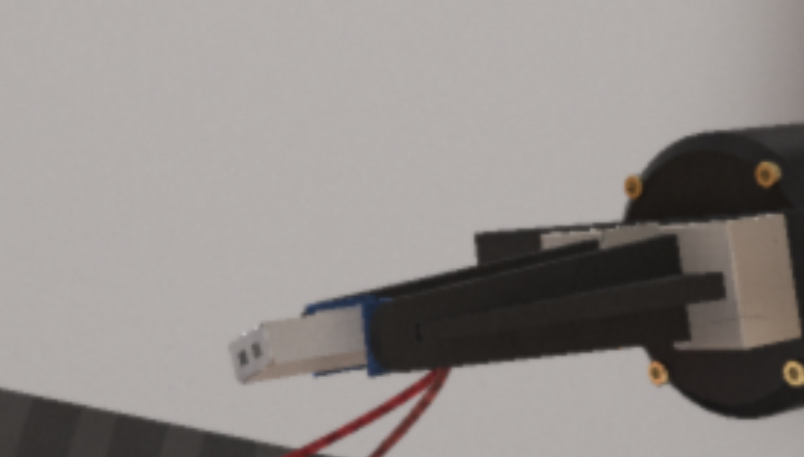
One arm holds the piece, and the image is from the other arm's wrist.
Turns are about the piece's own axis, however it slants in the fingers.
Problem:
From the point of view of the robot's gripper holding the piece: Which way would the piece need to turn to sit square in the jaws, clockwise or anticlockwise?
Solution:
Anticlockwise

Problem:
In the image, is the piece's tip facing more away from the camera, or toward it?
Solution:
Toward

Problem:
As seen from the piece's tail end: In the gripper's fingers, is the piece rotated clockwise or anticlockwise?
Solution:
Clockwise
